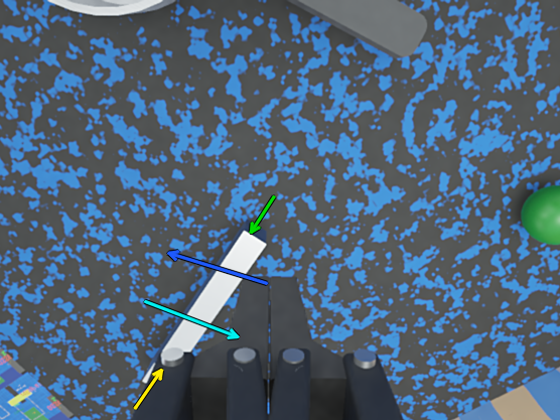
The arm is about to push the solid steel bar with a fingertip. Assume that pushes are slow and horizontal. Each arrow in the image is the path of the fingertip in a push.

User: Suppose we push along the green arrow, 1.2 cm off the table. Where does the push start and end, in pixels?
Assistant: From (273, 196) to (251, 232)

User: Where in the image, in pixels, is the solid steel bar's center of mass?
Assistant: (203, 307)

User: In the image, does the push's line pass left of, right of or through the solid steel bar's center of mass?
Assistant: Through it

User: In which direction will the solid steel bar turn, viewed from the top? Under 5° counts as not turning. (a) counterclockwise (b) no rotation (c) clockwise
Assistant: b
